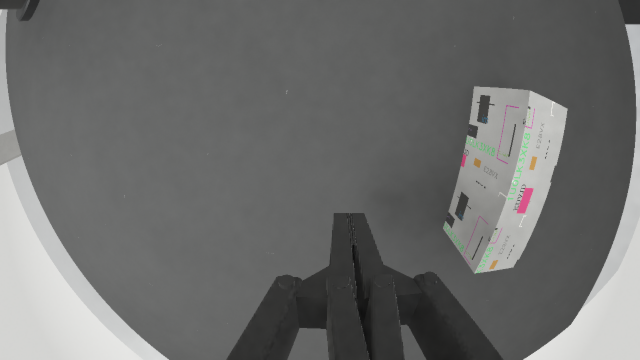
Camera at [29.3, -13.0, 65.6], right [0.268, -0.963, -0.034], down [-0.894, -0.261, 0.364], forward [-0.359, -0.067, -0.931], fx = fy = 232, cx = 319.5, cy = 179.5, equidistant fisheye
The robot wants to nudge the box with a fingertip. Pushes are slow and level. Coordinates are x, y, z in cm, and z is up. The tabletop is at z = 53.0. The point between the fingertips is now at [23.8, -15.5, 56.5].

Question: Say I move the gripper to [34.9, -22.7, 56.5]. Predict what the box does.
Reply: It slides, and turns clockwise by about 20° (seen from above).
